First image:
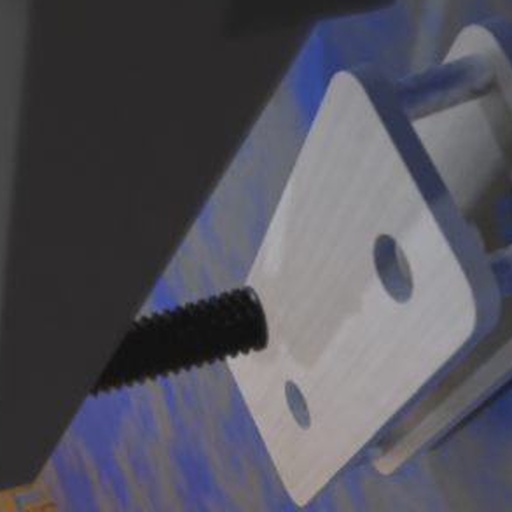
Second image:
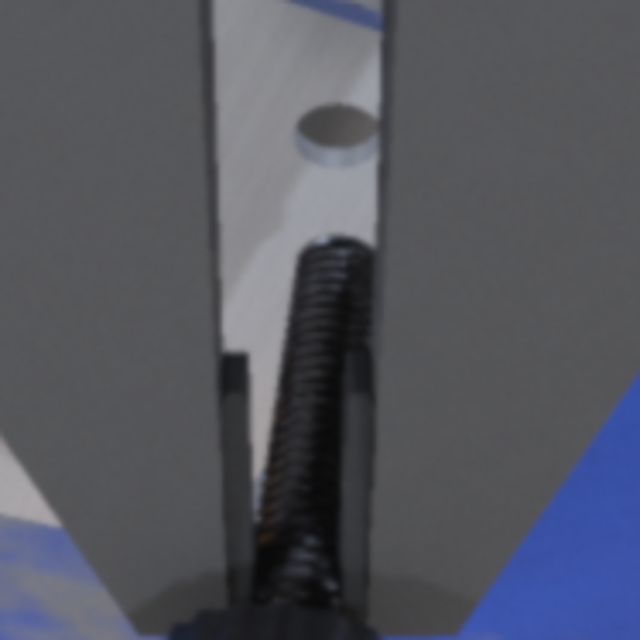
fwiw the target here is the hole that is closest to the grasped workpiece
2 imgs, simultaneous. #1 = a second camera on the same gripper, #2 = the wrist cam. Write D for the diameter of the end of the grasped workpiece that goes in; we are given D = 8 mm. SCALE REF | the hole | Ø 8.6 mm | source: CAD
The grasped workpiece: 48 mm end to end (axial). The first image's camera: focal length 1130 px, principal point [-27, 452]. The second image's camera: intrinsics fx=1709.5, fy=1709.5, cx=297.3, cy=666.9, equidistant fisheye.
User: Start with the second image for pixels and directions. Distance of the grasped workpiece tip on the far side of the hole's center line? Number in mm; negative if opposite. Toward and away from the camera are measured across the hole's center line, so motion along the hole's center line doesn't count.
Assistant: -1
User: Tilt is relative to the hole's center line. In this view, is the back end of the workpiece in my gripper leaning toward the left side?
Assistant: Yes
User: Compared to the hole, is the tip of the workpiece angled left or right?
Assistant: Right.
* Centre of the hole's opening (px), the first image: [392, 269]
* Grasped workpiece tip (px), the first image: [257, 317]
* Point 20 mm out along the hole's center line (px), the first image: [233, 326]
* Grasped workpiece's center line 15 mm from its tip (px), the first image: [131, 353]
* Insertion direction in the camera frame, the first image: [0.94, -0.34, 0.05]
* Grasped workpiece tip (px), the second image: [340, 262]
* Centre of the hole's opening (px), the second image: [337, 136]
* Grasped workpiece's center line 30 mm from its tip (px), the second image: [303, 542]
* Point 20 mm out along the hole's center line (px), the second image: [337, 289]
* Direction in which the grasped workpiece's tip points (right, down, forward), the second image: [0.11, -0.86, 0.49]
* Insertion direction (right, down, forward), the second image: [0.02, -0.87, 0.50]
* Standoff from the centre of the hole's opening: 17 mm
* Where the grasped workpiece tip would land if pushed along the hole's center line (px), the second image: [341, 132]
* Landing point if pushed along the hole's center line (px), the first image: [394, 267]
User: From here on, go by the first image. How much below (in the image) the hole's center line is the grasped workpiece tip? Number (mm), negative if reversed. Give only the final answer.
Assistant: 0
